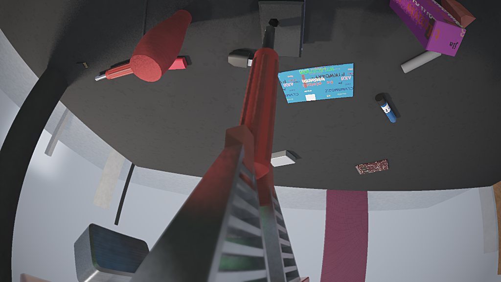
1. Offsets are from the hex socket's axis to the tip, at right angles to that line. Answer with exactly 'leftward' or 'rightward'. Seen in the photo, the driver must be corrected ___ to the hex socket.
rightward
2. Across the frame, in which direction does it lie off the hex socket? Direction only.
left
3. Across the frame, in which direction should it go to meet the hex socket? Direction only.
right
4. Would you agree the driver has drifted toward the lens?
No
